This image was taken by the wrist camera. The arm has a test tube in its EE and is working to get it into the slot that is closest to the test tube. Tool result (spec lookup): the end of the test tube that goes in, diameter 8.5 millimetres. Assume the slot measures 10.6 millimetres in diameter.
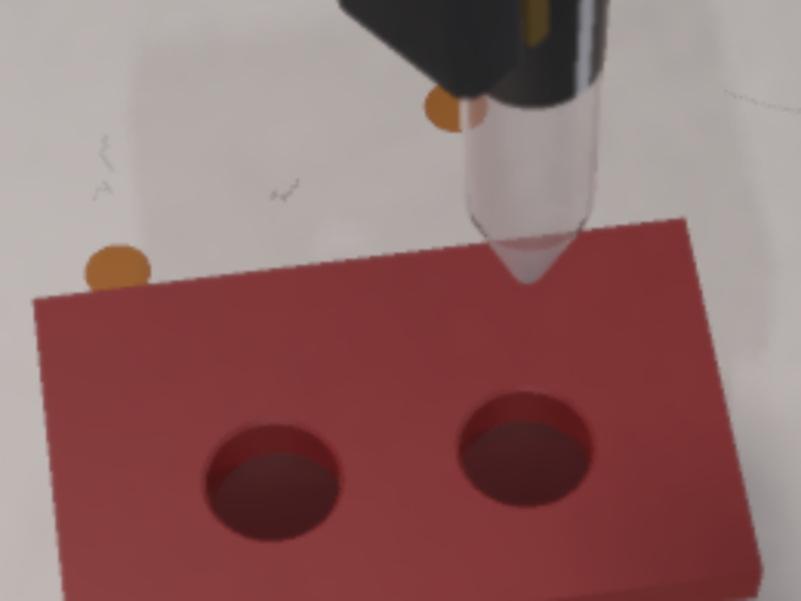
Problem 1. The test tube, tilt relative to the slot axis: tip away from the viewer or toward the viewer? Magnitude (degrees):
Away, 2°
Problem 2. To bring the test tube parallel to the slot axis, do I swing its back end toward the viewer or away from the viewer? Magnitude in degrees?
Away, 2°
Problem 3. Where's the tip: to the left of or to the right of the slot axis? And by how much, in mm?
0.0 mm
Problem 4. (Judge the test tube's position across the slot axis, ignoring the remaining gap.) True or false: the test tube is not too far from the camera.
True
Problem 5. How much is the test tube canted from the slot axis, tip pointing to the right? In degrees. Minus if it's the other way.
0
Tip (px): (527, 269)
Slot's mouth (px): (525, 446)
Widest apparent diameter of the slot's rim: 133 px
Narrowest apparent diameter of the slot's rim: 115 px
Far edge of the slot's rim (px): (526, 389)
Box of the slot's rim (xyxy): [459, 389, 592, 504]
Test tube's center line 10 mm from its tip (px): (529, 168)
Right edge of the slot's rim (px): (592, 447)
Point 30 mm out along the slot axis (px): (529, 175)
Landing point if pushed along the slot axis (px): (525, 467)
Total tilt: 2°
